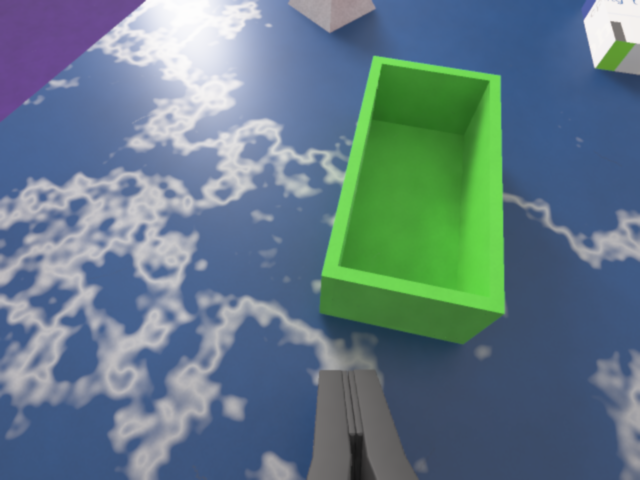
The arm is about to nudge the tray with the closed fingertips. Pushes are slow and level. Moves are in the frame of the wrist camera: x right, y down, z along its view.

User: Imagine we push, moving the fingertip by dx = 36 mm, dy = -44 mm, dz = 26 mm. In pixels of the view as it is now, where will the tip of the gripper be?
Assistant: (444, 245)

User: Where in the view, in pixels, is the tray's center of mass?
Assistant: (412, 193)

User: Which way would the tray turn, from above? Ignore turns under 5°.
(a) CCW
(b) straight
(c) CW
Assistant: a
